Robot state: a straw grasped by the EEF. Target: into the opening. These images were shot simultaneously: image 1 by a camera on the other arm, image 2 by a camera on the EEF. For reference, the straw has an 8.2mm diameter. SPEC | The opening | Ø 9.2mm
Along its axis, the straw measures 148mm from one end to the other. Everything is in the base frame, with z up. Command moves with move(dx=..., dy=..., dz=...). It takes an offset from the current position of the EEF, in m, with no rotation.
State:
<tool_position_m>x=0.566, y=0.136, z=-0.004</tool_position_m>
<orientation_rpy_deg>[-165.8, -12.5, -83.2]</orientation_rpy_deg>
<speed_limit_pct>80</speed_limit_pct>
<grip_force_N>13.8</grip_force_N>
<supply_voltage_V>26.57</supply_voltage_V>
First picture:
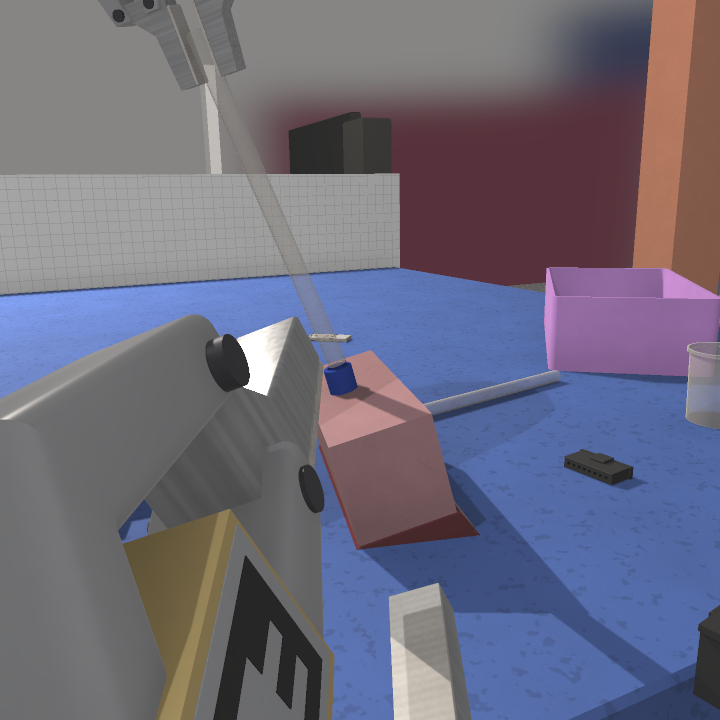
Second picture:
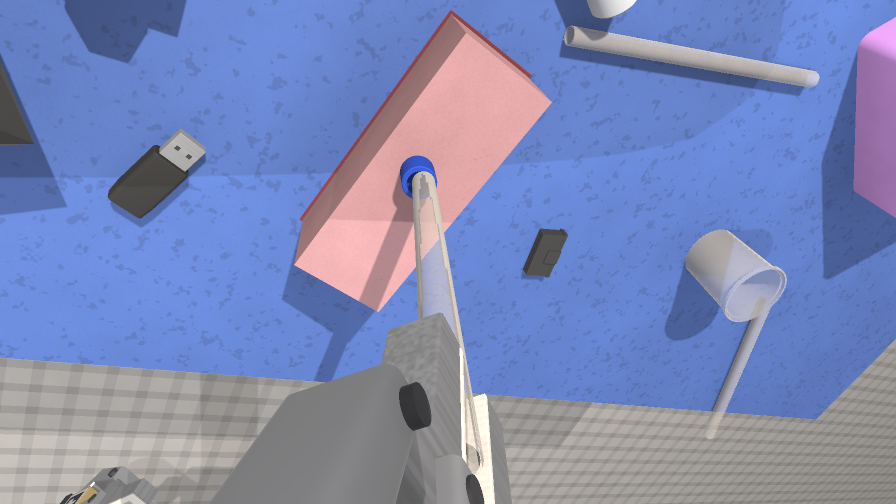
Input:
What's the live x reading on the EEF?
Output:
0.566 m
